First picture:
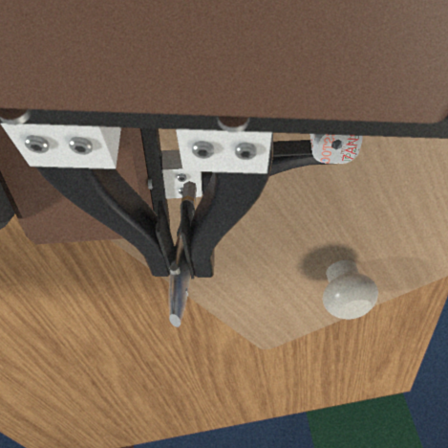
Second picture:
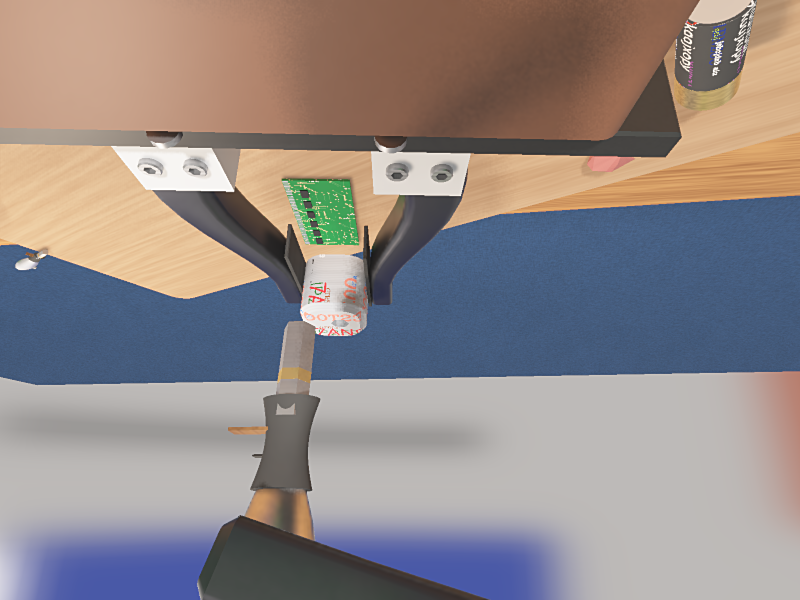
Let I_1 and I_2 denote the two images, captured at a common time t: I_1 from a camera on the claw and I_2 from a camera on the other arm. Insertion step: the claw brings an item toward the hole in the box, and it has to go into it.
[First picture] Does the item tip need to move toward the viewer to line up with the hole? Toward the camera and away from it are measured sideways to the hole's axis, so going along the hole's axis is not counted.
no

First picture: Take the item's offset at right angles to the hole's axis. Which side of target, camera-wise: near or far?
Near.

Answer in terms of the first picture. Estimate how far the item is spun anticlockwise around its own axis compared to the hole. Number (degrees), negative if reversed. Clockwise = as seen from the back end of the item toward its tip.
7

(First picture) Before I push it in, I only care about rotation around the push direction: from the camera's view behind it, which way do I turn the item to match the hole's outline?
Clockwise

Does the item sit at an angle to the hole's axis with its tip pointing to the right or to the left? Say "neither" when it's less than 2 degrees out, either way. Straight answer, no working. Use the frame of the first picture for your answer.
neither
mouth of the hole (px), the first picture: (337, 144)
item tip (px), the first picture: (190, 185)
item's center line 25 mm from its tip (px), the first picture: (184, 235)
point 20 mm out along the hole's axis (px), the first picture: (342, 176)
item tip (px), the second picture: (300, 326)
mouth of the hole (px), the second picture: (340, 323)
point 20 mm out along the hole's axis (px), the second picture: (335, 388)
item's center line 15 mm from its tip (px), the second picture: (289, 417)
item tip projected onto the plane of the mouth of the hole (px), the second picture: (316, 189)
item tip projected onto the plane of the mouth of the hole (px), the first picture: (195, 137)
